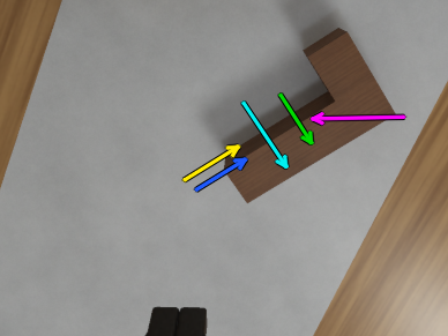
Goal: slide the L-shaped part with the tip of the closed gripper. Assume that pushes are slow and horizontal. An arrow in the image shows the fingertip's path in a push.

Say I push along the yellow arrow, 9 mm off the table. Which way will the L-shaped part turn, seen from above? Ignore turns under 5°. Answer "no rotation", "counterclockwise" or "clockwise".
no rotation
